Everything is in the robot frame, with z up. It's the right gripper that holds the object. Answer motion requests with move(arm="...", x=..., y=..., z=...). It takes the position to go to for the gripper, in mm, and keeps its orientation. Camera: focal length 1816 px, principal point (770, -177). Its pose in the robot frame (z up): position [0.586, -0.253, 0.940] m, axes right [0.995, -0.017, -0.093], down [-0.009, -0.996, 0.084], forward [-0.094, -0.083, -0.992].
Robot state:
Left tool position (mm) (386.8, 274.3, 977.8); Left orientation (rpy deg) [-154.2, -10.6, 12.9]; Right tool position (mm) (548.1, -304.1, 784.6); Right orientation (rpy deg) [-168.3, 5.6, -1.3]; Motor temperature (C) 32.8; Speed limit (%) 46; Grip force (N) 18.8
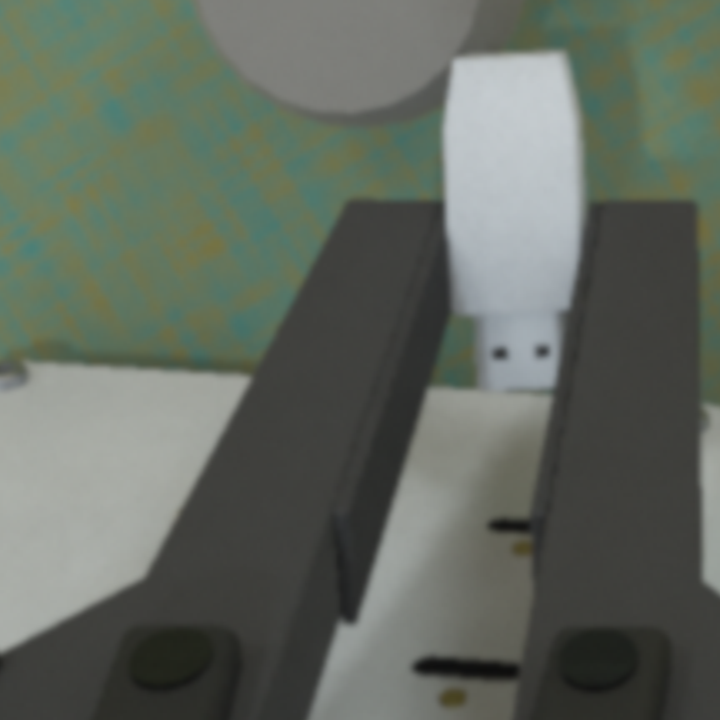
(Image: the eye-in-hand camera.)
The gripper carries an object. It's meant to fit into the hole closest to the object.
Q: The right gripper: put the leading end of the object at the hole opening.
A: move(arm="right", x=548.8, y=-316.5, z=785.0)

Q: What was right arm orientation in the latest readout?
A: [-168.3, 5.6, -1.3]

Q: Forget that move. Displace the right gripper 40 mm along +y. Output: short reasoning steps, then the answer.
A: Now at (548.1, -304.1, 784.6)
Move by (0.0, 40.0, 0.0)
x: 548.1 + 0.0 = 548.1
y: -304.1 + 40.0 = -264.1
z: 784.6 + 0.0 = 784.6
Answer: move(arm="right", x=548.1, y=-264.1, z=784.6)
